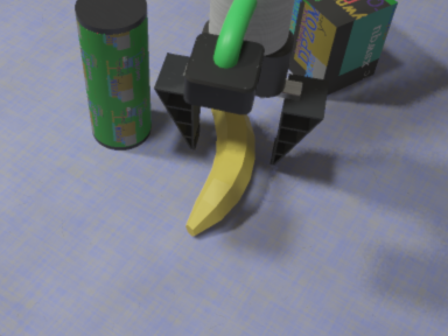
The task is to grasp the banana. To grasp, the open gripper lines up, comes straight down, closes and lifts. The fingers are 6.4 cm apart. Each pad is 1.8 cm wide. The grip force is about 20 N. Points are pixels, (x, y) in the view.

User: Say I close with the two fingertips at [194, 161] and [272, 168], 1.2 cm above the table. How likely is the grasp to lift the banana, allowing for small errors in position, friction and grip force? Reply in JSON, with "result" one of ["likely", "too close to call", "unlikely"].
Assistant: {"result": "too close to call"}
